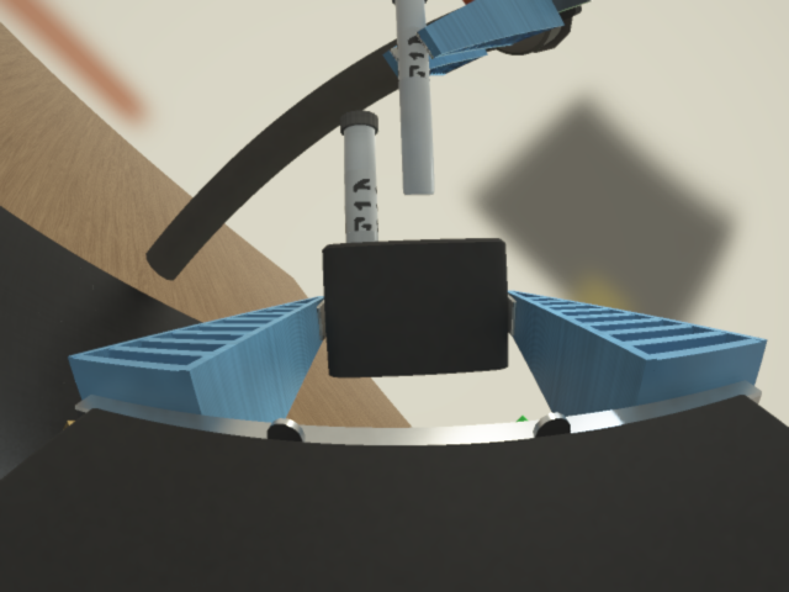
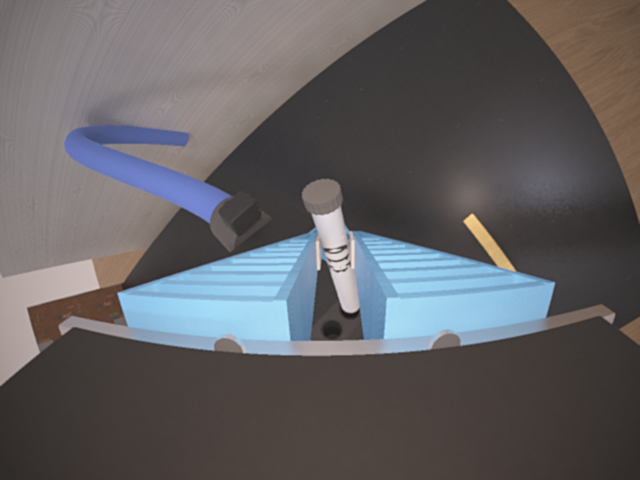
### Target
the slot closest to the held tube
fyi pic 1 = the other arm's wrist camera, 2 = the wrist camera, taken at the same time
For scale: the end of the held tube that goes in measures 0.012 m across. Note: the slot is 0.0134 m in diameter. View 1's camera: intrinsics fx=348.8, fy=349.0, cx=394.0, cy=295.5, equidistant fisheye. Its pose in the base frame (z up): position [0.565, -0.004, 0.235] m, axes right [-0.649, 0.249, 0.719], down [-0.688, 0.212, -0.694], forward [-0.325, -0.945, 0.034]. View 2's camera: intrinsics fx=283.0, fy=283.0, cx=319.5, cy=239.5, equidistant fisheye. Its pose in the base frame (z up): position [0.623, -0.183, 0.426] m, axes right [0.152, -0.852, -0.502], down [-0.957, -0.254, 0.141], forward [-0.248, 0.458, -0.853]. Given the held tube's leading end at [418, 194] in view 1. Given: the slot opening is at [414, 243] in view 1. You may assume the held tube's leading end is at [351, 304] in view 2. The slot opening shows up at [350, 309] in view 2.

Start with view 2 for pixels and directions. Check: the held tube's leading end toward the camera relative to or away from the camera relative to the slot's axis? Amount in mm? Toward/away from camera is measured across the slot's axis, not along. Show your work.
View 2: tip at [351, 304], slot at [350, 309]
View 1: tip at [418, 194], slot at [414, 243]
Let g be the gap along the axis, d the offset away from view 2's camera, and s the offset to the right in view 2
s ≈ 0.4 mm
In view 2 it looks 2.9 mm out along the axis: 0.33 g + 0.94 d = 2.9
In view 1 it looks 18.4 mm out along the axis: 0.99 g + 0.07 d - 0.09 s = 18.4
Solving: g = 18.9 mm, d = -3.5 mm
Answer: Toward, 3.5 mm

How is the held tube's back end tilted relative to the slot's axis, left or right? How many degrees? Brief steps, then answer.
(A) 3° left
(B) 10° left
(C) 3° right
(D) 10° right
Tip at [351, 304]
50 mm back along its center line: [338, 257]
If it were straight, that would be at [355, 267]
The difference has a component of 17.8 px left
At about 2.08 px/mm, that's 17.8 / 2.08 = 8.6 mm
Its back end leans asin(8.6 / 50) = 10° that way, so its tip points right
Answer: B

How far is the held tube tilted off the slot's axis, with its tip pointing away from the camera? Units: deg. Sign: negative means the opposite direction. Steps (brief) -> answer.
Tip at [351, 304]
50 mm back along its center line: [338, 257]
If it were straight, that would be at [355, 267]
The difference has a component of 9.7 px away from the camera
At about 1.82 px/mm, that's 9.7 / 1.82 = 5.3 mm
Its back end leans asin(5.3 / 50) = 6° that way, so its tip points toward the camera
Answer: -6

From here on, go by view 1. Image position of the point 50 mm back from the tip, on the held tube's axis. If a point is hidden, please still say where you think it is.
[413, 72]

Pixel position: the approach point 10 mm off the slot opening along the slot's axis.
[413, 216]

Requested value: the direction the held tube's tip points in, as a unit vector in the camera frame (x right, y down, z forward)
[0.03, 0.97, 0.23]

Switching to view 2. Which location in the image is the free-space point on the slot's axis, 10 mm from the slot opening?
[350, 304]

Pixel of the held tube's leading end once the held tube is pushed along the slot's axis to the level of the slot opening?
[350, 314]

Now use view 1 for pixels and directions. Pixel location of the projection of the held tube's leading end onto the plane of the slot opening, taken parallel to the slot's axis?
[421, 243]
